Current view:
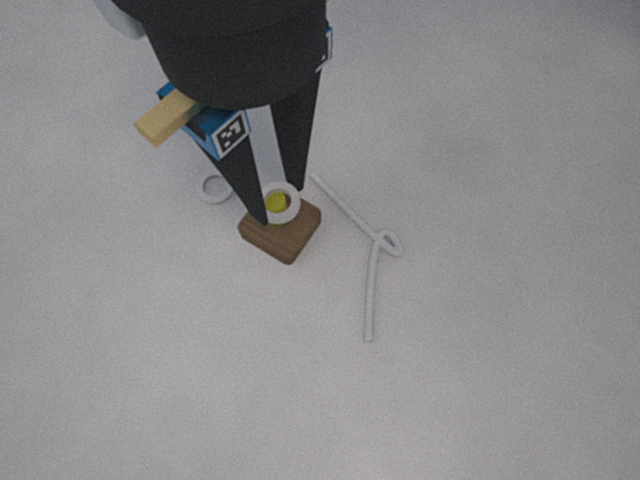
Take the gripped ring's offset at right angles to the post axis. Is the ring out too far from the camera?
No

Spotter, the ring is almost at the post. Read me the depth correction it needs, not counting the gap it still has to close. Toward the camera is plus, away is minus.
-5 mm

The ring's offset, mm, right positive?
3 mm

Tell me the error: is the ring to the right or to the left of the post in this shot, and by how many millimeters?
To the right, 3 millimeters
